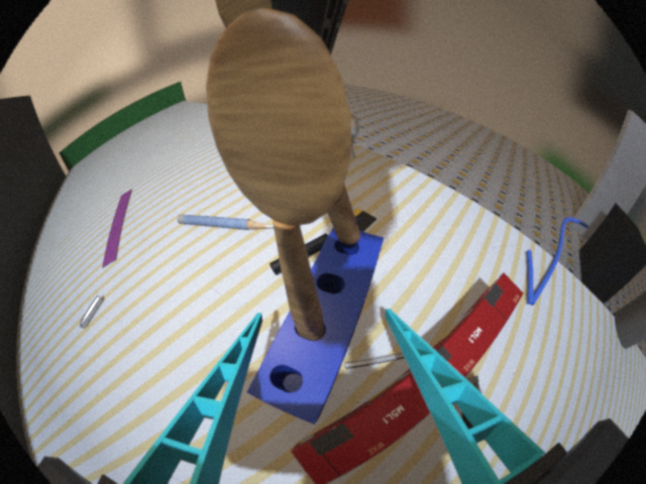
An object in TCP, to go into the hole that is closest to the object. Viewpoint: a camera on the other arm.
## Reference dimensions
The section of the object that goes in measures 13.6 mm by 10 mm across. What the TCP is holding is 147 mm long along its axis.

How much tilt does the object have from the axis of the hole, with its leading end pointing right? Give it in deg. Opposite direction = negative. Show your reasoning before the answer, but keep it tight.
Leading end at (350, 239)
30 mm back along its center line: (338, 206)
If it were straight, that would be at (353, 201)
The difference has a component of 15.3 px left
At about 1.97 px/mm, that's 15.3 / 1.97 = 7.8 mm
Its back end leans asin(7.8 / 30) = 15° that way, so its leading end points right
=> 15
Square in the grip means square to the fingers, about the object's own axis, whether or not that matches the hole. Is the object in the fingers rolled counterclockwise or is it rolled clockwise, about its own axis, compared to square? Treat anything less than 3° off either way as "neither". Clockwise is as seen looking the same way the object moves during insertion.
clockwise
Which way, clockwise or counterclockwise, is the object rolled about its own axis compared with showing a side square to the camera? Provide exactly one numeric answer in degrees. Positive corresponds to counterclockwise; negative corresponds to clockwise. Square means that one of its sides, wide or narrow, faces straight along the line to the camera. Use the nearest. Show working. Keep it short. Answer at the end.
Across its leading end, its midline runs from (344, 239) to (356, 240)
Square to the camera, that would run from (344, 242) to (356, 237)
So it's rolled about 33° clockwise
=> -33
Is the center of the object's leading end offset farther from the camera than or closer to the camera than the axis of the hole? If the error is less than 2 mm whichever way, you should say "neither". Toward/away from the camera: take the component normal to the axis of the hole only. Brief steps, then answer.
Leading end at (350, 239), hole at (346, 246)
Gap along the axis ≈ 2.1 mm
Pushed straight in, it lands at (350, 242)
Its miss has a component of 4.5 px farther from the camera
Scale that way ≈ 1.26 px/mm
Offset = 4.5 / 1.26 = 3.6 mm
=> farther
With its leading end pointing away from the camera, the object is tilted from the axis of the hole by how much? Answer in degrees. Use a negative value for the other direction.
7
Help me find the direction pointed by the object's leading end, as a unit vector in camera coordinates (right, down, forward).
[0.30, 0.56, 0.77]
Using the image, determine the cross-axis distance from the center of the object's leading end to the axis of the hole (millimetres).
4.0 mm
